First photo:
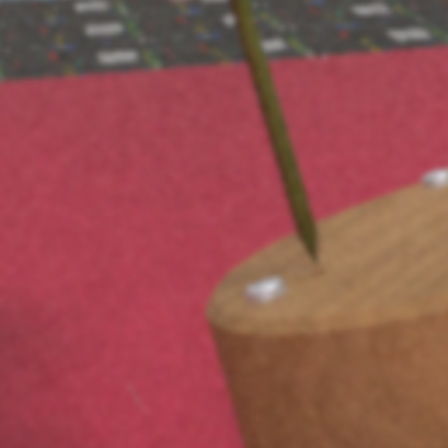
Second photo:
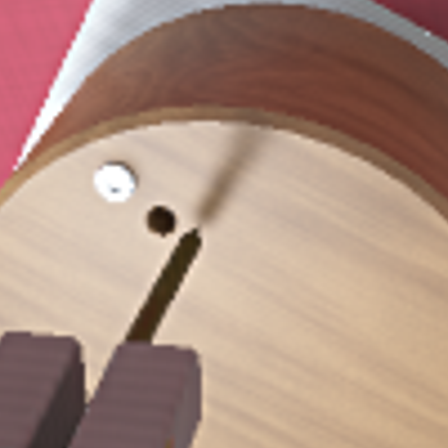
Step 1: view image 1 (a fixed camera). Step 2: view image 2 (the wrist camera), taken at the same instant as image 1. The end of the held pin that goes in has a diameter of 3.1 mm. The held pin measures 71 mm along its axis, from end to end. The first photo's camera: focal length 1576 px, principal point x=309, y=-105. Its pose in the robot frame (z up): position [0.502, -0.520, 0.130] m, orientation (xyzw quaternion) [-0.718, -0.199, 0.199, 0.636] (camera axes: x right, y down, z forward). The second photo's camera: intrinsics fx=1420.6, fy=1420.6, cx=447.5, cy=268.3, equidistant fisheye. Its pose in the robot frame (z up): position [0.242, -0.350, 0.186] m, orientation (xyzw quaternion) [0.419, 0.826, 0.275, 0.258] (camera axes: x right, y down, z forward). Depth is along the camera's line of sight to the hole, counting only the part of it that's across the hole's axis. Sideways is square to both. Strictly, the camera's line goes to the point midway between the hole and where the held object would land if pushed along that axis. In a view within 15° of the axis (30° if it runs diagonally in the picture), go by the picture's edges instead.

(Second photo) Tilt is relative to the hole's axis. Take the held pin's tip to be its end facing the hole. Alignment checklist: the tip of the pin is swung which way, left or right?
right
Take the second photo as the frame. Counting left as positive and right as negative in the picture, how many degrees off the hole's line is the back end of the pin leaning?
2°
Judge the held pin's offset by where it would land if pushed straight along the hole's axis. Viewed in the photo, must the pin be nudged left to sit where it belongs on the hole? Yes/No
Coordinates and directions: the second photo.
Yes
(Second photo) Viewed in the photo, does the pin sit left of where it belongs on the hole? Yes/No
No
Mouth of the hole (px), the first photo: x=311, y=274
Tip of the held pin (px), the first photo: x=316, y=264
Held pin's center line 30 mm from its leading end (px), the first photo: x=257, y=65
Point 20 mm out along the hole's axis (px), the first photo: x=271, y=137
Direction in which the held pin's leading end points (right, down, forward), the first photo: [0.28, 0.96, 0.01]
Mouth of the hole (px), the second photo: x=161, y=221
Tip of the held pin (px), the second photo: x=198, y=228
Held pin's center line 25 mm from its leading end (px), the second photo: x=148, y=320
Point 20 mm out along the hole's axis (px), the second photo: x=124, y=292
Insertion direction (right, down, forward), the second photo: [0.05, -0.48, 0.88]
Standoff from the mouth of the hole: 0 mm
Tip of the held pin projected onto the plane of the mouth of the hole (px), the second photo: x=198, y=227
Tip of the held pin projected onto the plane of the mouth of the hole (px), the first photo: x=317, y=265
